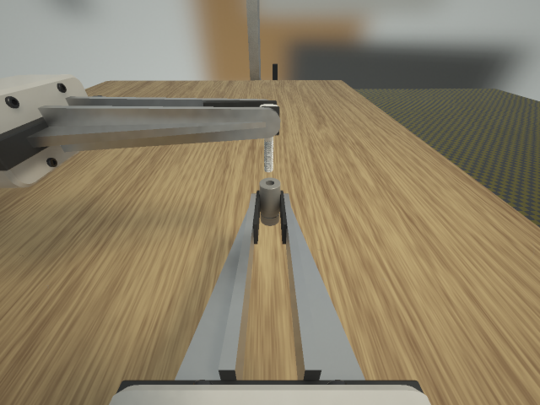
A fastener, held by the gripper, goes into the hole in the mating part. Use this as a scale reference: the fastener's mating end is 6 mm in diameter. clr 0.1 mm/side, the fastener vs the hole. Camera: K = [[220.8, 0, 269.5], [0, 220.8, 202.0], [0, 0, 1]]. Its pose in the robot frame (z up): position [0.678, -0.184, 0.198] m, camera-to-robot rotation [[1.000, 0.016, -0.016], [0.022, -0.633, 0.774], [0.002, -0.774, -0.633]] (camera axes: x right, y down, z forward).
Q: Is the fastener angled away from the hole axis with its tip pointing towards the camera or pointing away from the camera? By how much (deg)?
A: towards, 1.9°

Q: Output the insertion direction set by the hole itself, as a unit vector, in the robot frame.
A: [0.00, -0.03, -1.00]

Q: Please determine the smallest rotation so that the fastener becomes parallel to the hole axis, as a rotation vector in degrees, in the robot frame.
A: [2, -1, 0]

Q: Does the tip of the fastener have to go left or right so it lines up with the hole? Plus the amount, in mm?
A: right, 1.0 mm

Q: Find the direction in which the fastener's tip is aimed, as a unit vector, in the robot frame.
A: [-0.01, -0.07, -1.00]

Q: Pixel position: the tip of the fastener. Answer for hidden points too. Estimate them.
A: [268, 170]

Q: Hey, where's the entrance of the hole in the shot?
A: [270, 182]

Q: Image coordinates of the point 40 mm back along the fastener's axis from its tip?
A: [268, 108]

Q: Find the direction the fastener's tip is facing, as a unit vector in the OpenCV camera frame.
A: [-0.01, 0.82, 0.58]

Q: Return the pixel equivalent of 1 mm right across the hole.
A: 1.4

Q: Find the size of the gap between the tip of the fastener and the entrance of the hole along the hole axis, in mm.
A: 9.4 mm

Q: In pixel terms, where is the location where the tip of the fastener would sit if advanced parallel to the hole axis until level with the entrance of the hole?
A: [268, 182]
